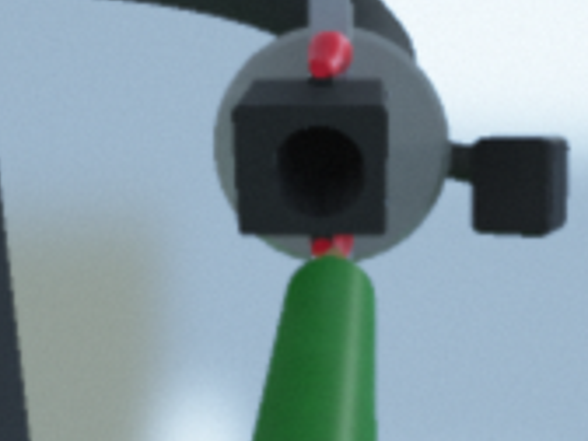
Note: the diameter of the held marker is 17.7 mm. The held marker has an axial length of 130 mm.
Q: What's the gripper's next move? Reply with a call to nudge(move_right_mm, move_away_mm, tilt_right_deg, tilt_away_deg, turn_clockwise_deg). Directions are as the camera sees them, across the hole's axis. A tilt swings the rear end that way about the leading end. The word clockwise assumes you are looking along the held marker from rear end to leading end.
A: nudge(-6.6, -9.1, 0, 0, 0)
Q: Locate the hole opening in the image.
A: (319, 172)
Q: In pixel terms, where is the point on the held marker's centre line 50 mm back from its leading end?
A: (325, 345)
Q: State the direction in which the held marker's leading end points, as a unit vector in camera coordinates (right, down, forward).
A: [0.00, -0.35, 0.94]
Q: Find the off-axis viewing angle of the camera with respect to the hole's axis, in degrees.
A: 15 degrees
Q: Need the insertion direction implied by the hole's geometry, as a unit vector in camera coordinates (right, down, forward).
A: [0.00, -0.35, 0.94]
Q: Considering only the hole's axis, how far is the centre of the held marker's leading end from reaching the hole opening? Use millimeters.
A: Unclear when looking along the axis: about 27 to 51 mm. A look from the side would settle it.
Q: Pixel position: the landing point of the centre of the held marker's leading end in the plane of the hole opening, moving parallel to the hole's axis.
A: (339, 211)
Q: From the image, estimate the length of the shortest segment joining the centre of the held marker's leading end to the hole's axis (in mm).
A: 11.3 mm
